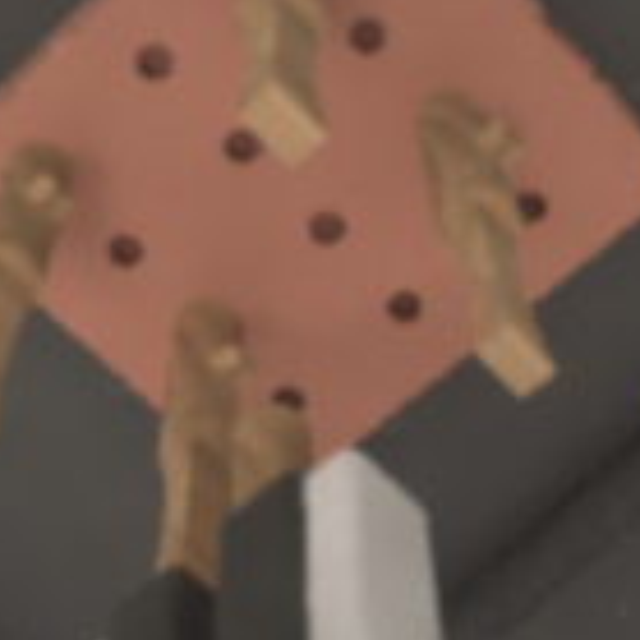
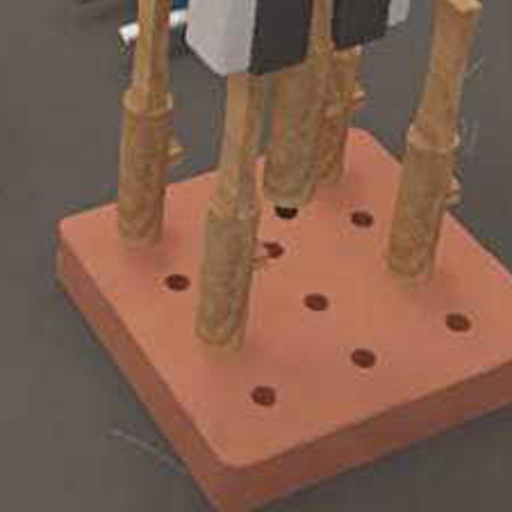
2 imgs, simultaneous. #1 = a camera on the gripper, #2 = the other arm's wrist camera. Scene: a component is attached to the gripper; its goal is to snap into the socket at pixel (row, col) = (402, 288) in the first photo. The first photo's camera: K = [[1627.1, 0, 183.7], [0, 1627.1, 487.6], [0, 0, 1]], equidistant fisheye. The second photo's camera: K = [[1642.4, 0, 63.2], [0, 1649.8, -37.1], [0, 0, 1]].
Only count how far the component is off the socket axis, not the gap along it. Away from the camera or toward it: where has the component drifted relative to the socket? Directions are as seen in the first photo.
Toward it

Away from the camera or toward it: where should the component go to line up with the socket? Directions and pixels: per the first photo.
Away from it

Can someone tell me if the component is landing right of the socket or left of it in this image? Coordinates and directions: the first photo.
It's landing left of it.

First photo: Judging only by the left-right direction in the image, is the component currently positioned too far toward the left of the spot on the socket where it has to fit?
Yes

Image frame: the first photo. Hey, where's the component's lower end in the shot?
(272,416)

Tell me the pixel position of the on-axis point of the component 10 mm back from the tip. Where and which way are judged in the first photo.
(271,466)

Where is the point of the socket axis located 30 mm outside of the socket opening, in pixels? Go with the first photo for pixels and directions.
(289,539)

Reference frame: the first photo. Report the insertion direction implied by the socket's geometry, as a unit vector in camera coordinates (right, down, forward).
[0.05, -0.54, 0.84]

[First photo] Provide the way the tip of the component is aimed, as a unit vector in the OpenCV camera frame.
[0.06, -0.54, 0.84]

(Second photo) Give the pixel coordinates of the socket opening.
(264,395)

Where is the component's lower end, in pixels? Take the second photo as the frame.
(285,212)

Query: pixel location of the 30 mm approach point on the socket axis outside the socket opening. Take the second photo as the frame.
(283,257)

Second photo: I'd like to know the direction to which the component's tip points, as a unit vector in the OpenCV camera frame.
[-0.02, 0.84, 0.55]

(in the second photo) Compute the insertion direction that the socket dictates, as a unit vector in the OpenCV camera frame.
[-0.03, 0.84, 0.55]

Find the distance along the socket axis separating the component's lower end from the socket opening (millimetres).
26.9

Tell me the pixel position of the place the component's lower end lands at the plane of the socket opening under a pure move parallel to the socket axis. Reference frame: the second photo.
(269,333)

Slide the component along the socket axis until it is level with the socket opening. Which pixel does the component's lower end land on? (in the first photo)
(273,303)

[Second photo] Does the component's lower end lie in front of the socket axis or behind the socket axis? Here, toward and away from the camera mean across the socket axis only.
Behind

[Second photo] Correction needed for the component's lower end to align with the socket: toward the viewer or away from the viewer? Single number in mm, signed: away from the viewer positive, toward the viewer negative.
-13.7
